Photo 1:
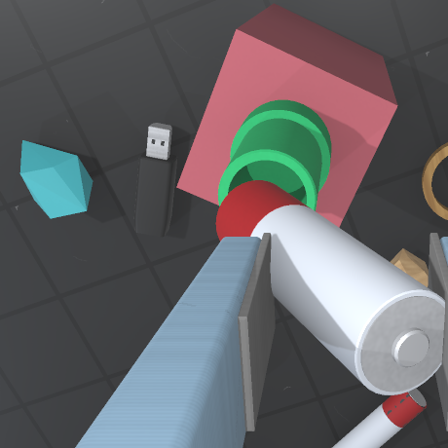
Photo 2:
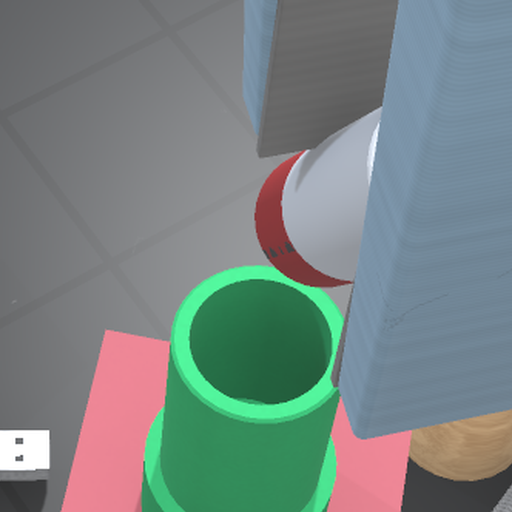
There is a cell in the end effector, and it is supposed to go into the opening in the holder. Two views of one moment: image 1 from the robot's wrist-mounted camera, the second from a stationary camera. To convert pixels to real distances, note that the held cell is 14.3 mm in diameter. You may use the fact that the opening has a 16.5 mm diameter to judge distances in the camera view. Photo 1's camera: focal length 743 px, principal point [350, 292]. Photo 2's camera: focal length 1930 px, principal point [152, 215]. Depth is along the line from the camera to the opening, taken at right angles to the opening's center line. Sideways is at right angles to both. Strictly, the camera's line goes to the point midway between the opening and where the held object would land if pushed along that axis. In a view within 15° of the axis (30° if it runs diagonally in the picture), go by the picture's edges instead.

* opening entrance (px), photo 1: [267, 198]
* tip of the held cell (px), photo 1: [254, 219]
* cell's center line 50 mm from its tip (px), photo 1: [407, 345]
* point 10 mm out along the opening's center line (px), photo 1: [262, 214]
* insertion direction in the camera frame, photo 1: [0.00, -0.42, 0.91]
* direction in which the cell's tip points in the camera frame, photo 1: [-0.48, -0.38, 0.79]
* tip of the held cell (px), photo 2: [321, 219]
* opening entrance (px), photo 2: [260, 340]
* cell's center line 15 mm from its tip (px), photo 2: [355, 206]
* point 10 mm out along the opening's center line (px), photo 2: [268, 296]
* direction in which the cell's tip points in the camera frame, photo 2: [-0.13, 0.08, 0.99]
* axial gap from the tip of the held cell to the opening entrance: 25.2 mm
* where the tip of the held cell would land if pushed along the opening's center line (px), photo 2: [297, 337]
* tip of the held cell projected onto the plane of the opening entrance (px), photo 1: [268, 179]

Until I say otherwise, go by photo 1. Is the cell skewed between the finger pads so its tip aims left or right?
left

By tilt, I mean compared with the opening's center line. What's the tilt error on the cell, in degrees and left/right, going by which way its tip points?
27° left

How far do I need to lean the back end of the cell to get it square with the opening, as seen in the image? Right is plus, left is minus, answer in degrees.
-27°

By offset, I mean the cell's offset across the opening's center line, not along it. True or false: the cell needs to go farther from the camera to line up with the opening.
True
